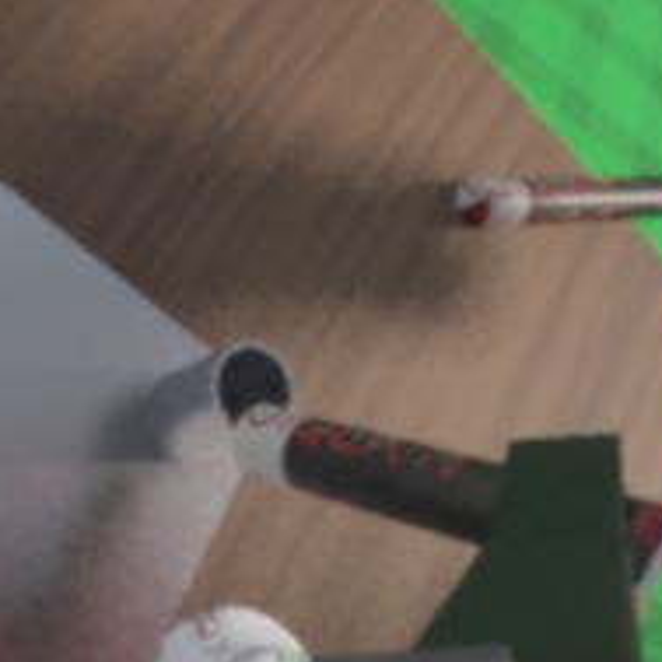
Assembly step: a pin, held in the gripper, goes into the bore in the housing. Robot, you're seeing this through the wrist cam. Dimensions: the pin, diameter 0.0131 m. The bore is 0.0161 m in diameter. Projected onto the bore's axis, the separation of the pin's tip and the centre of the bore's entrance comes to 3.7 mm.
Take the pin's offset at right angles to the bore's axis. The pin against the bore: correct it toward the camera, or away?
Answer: away
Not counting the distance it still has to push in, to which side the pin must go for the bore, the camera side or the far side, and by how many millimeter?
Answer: To the far side, 5.6 mm.
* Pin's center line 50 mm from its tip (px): (462, 497)
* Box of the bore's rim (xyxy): [217, 347, 289, 432]
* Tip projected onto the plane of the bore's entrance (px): (245, 443)
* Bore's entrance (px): (254, 389)
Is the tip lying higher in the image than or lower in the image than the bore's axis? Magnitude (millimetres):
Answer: Lower, 8.7 mm
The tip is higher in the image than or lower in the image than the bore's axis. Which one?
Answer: Lower
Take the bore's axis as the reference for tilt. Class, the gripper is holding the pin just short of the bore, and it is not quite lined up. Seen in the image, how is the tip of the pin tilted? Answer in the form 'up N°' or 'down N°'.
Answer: up 21°
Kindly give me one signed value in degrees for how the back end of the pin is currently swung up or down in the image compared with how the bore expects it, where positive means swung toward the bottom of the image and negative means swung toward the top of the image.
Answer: +21°
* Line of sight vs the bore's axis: 34°
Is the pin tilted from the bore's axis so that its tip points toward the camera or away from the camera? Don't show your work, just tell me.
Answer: Toward
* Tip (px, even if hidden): (255, 439)
